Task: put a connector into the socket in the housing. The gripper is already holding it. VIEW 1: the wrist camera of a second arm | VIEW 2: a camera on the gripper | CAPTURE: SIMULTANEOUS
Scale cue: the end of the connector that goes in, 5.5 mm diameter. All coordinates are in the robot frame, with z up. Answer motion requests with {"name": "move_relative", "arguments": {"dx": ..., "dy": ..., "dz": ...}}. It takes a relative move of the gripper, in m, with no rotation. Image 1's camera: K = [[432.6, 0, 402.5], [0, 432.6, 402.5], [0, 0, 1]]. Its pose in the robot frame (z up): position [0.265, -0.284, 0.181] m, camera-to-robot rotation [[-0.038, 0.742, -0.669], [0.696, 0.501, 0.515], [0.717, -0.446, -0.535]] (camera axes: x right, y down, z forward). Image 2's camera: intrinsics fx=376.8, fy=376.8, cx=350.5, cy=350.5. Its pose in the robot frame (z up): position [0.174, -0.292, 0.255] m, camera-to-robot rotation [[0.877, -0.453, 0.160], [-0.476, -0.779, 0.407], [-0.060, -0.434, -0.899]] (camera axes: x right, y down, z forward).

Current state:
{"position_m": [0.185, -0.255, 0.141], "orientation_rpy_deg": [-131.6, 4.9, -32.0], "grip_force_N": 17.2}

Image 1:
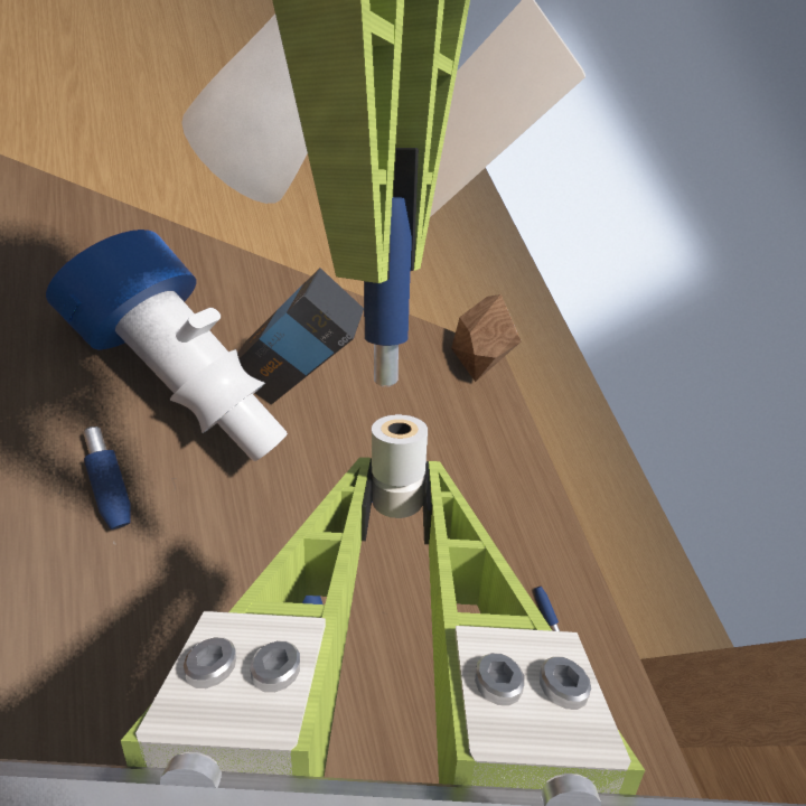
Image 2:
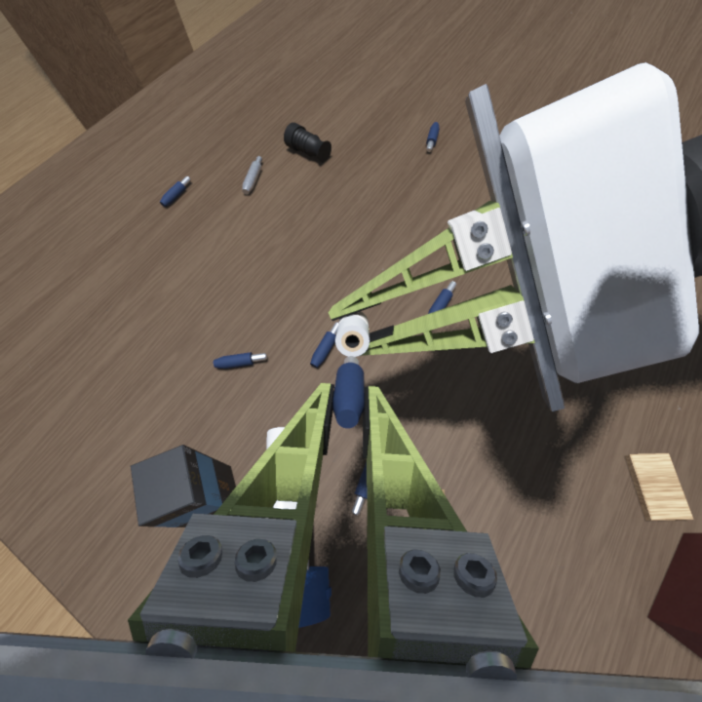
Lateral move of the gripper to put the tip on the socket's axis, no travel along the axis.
{"name": "move_relative", "arguments": {"dx": 0.002, "dy": 0.002, "dz": 0.003}}
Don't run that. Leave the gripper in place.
{"name": "move_relative", "arguments": {"dx": 0.000, "dy": 0.000, "dz": 0.000}}
